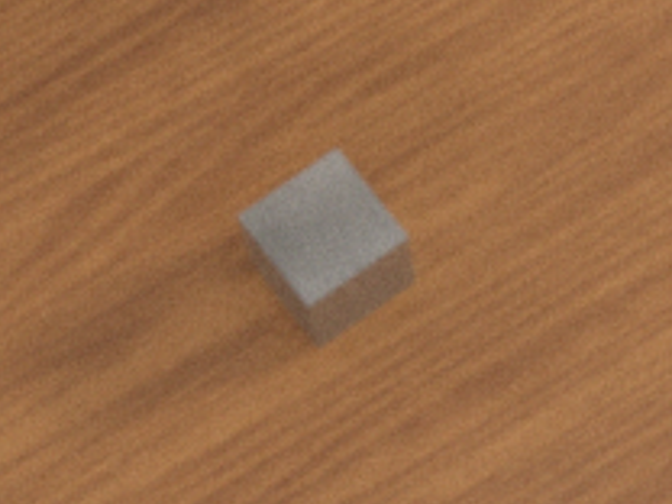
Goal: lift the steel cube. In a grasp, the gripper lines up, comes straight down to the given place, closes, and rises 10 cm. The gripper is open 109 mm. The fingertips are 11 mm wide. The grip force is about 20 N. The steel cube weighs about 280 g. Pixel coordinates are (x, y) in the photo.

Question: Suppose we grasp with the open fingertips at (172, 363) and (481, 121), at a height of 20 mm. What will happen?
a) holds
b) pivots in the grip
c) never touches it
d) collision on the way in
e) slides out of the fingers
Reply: a
